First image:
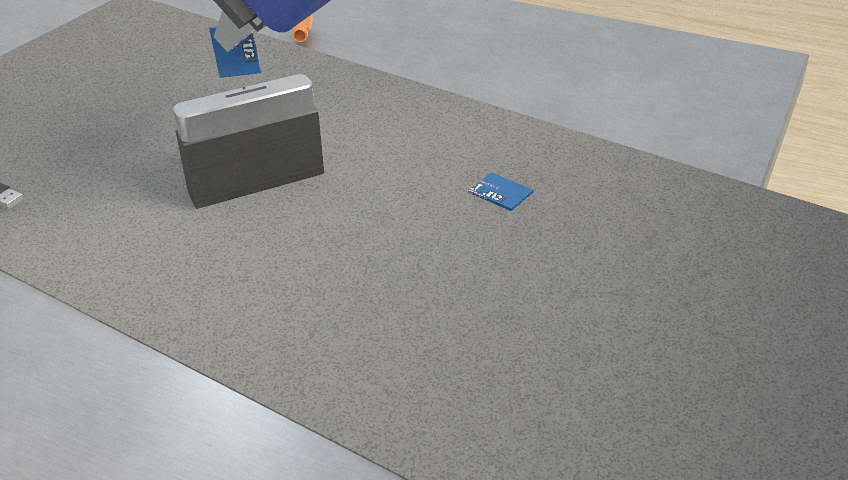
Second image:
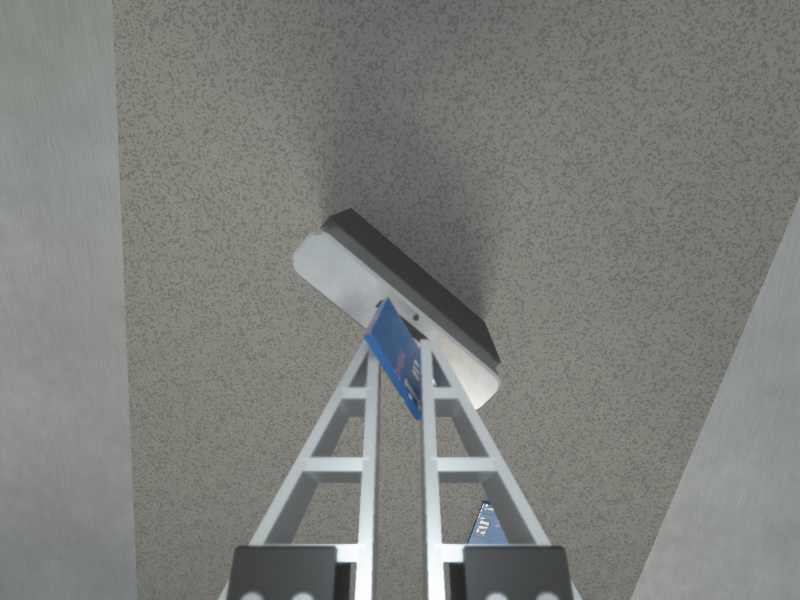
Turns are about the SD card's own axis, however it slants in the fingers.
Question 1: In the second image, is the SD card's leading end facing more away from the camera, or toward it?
Away
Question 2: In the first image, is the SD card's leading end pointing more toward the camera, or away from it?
Away
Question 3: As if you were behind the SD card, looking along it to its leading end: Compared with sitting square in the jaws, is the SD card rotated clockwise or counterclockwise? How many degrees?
31° counterclockwise
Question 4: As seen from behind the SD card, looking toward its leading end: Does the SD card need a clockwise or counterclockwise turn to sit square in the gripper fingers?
Clockwise
